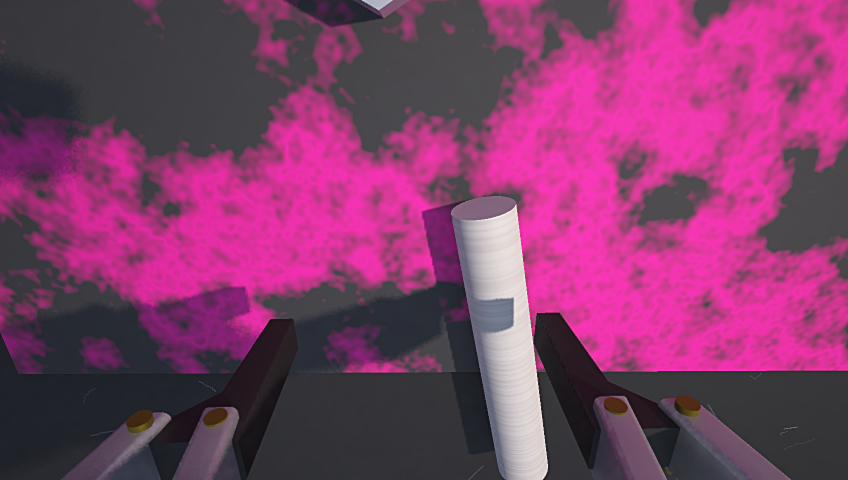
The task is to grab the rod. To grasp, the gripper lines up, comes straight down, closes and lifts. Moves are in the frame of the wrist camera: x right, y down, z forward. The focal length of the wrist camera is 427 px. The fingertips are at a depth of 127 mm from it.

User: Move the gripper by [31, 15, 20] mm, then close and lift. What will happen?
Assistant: The fingers miss it, and close on air.

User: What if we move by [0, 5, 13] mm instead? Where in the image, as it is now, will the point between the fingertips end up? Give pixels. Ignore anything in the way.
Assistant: [416, 338]

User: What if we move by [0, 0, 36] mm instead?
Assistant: [417, 311]
